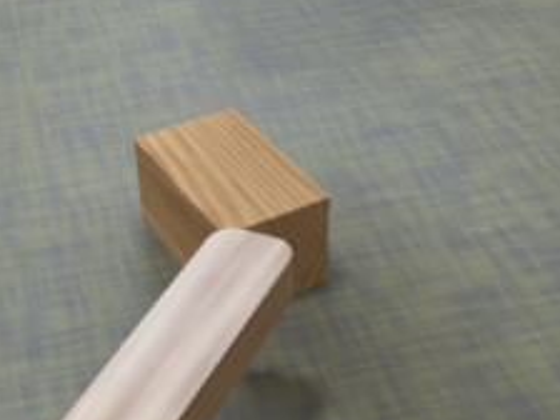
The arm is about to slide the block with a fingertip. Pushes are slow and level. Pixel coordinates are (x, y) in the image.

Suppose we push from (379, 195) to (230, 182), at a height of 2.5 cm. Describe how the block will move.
It slides, and turns clockwise by about 25° (seen from above).
